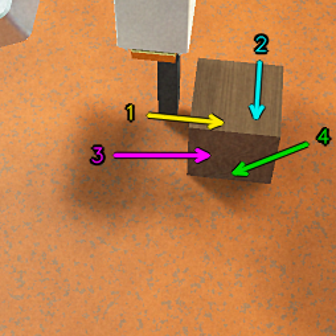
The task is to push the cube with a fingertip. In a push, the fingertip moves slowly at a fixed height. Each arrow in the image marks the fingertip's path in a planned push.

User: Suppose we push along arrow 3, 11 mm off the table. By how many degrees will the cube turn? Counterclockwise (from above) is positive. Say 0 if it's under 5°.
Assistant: 11
